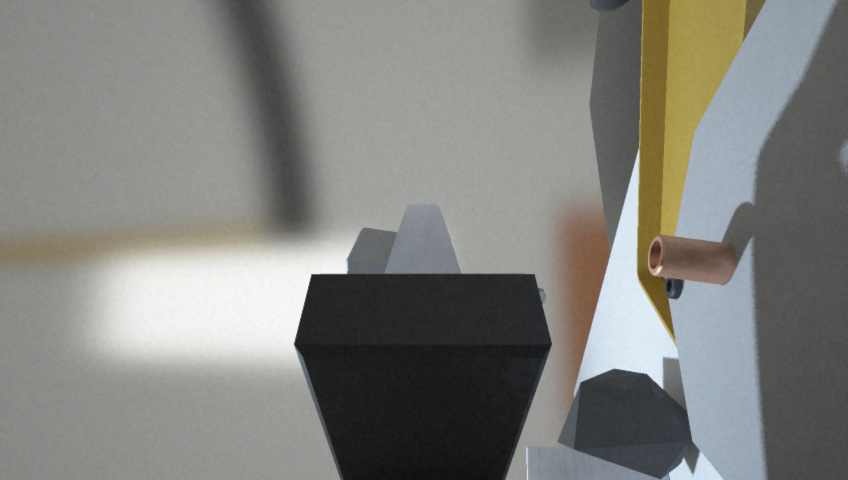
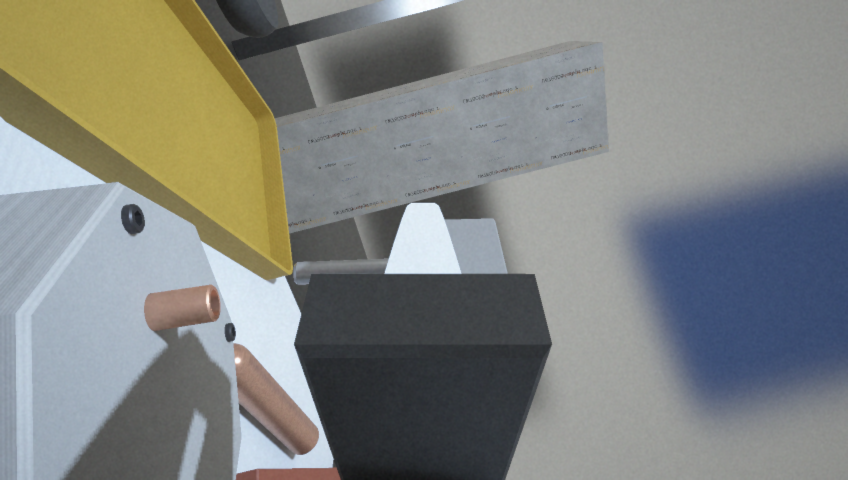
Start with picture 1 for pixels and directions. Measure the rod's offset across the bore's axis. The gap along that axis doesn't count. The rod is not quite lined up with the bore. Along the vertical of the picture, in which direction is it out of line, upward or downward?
Downward

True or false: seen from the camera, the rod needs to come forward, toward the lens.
True

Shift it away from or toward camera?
Toward

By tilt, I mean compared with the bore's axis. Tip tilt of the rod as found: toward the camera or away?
As found, the tip is tilted 6° away from the camera.

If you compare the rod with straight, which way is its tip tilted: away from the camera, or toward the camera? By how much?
Away from the camera, 6 degrees

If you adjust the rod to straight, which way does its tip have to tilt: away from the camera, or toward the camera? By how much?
Toward the camera, 6 degrees
